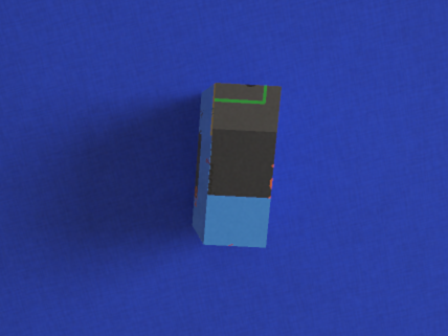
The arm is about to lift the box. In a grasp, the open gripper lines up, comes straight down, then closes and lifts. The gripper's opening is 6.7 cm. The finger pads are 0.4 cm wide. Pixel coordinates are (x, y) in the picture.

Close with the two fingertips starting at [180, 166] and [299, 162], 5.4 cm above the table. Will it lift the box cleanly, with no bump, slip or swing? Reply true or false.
true
